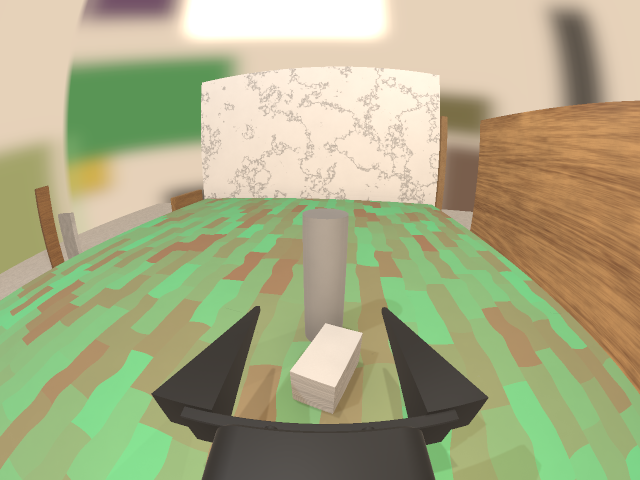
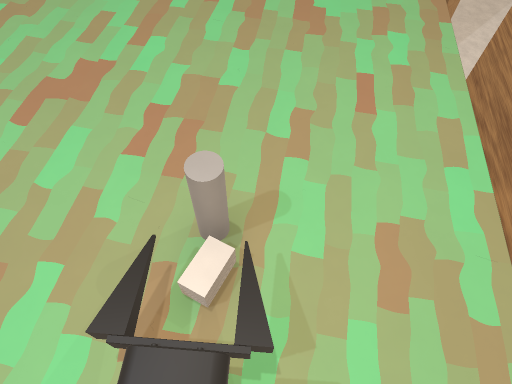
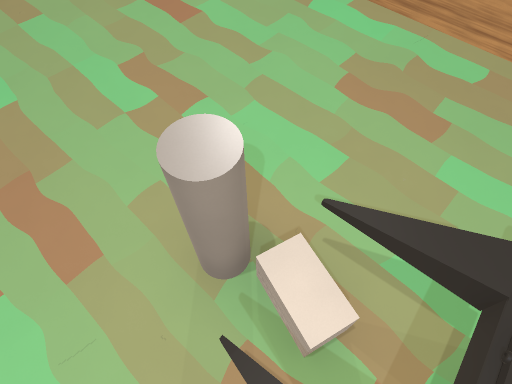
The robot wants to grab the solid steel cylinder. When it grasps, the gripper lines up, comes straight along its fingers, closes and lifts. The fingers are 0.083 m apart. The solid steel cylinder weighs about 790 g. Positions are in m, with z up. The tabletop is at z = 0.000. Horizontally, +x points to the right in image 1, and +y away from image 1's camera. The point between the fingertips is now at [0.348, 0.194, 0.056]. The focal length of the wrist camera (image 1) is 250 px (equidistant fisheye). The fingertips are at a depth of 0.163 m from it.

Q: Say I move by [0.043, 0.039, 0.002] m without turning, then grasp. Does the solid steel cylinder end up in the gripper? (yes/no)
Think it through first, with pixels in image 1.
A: Open fingertips: [322, 280] and [420, 278]
Their height above the table: 0.057 m
Way in: a finger hits the solid steel cylinder at [322, 291].
Answer: no
